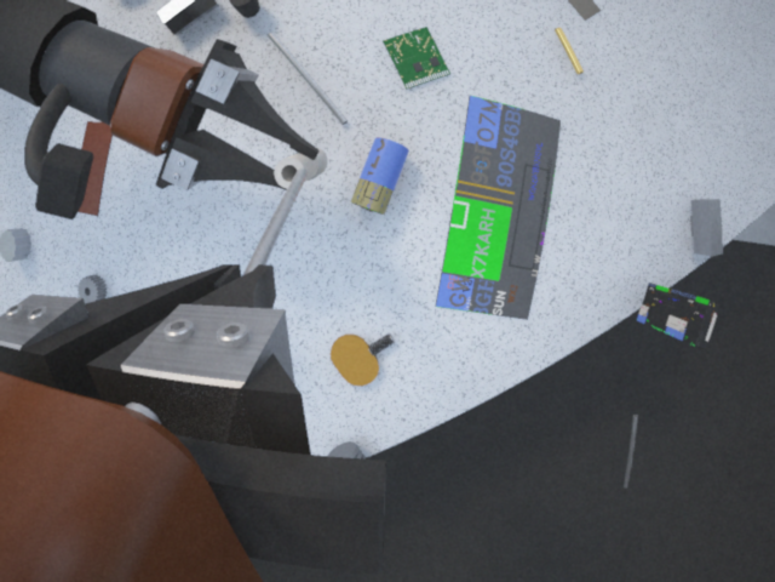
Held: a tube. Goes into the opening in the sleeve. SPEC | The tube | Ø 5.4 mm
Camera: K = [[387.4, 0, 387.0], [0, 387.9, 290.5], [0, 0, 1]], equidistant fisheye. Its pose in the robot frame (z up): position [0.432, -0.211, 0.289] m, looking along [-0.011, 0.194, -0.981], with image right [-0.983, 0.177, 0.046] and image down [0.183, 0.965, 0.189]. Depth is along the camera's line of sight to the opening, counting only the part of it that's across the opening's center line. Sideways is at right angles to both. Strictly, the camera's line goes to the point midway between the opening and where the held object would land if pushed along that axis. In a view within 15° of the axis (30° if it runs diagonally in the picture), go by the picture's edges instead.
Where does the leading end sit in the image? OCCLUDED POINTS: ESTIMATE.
[302, 173]

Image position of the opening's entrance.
[289, 173]

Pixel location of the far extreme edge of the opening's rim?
[282, 177]

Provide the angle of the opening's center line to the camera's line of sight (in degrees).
18

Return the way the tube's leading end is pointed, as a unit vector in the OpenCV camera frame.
[0.00, -0.62, 0.78]

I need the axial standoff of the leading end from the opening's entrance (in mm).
1.6

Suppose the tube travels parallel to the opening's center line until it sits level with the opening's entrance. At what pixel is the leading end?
[303, 172]

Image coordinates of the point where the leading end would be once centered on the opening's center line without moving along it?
[288, 173]

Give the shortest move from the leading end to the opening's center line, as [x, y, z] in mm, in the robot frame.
[6.8, -1.3, -0.6]

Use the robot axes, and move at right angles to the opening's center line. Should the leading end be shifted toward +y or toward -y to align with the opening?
-y

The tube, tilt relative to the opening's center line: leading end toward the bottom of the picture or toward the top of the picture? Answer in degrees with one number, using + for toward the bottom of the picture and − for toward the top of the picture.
-13

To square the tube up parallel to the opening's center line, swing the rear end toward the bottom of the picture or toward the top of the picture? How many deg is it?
13° up

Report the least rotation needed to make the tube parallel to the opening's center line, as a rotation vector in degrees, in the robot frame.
[13, 0, -2]

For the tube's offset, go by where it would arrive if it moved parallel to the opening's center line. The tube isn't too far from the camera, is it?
No, it isn't.

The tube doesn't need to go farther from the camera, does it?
Yes, it does.
